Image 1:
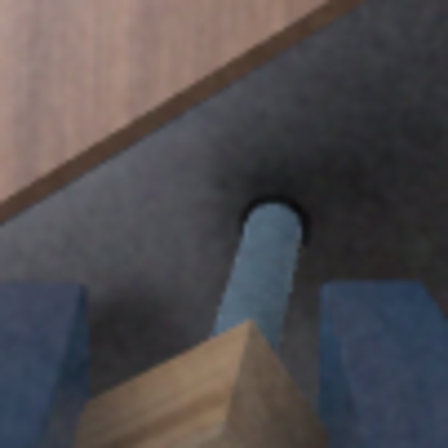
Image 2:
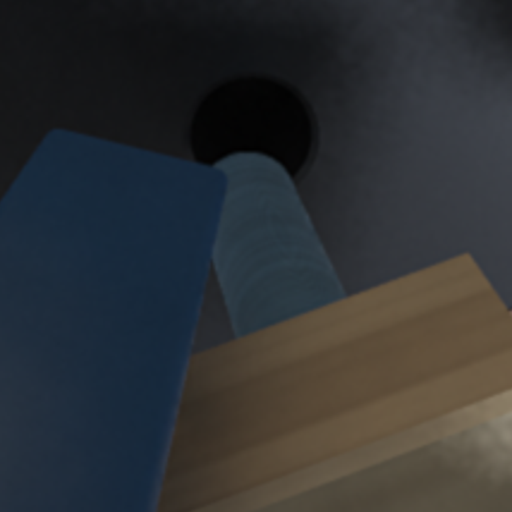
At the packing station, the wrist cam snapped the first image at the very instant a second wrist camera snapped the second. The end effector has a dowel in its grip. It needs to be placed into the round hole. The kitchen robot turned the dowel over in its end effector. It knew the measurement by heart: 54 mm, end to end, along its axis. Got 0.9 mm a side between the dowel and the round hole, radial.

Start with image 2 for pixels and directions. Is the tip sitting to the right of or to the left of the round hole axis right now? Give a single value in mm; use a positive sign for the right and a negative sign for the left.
-0.5

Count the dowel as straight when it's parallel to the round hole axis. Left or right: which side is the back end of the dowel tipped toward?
Right

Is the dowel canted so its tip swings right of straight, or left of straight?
Left

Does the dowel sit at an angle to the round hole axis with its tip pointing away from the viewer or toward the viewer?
away

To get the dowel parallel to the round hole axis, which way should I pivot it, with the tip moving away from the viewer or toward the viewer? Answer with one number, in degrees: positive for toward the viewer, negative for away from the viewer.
4

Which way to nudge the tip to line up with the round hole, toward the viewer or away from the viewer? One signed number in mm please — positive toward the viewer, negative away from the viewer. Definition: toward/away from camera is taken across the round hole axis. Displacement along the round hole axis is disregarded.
1.7

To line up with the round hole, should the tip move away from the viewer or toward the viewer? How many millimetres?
1.7 mm toward

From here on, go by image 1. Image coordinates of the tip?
[273, 230]

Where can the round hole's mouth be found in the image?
[275, 229]

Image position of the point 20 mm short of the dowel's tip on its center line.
[251, 316]

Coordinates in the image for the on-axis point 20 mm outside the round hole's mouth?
[269, 293]

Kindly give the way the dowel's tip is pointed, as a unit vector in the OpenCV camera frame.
[0.14, -0.26, 0.95]

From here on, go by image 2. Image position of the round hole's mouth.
[251, 138]

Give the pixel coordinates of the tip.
[246, 200]

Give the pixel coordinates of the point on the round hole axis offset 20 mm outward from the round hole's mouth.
[260, 260]

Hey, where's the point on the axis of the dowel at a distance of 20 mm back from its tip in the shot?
[289, 313]

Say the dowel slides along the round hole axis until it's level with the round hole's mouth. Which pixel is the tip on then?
[244, 165]

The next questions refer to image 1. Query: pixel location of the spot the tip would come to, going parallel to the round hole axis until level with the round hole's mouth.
[275, 213]

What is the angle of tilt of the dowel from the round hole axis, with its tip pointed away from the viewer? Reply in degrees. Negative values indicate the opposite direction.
-5

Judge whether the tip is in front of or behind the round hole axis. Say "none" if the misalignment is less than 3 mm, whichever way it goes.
none

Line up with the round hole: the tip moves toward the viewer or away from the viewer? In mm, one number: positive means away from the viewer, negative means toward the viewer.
1.7
